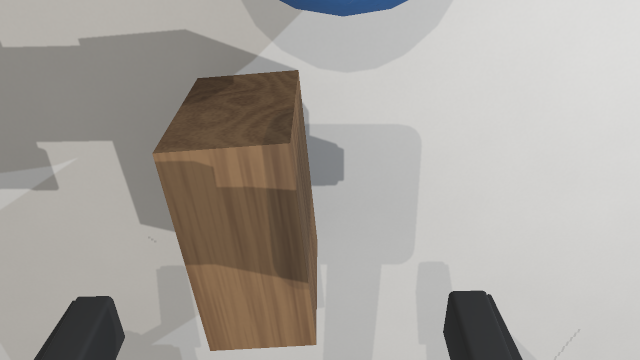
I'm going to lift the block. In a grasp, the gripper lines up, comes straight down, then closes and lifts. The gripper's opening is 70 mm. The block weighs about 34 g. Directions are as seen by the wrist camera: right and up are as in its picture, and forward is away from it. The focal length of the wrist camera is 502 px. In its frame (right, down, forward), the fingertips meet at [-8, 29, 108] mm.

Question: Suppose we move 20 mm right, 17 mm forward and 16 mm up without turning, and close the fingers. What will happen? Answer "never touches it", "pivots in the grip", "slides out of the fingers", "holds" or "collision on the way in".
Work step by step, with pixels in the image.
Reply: Open fingertips: [227, 232] and [508, 228]
Their height above the table: 22 mm
Way in: a finger hits the block at [196, 303].
Answer: collision on the way in

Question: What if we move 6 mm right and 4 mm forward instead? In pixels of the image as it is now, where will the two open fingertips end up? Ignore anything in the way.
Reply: [153, 312] and [468, 308]

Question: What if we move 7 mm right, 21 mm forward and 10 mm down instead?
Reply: [180, 331] and [452, 327]

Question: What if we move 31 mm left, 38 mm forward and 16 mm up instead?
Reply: [64, 226] and [304, 222]

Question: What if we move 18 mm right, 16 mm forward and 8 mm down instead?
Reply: [217, 331] and [501, 328]
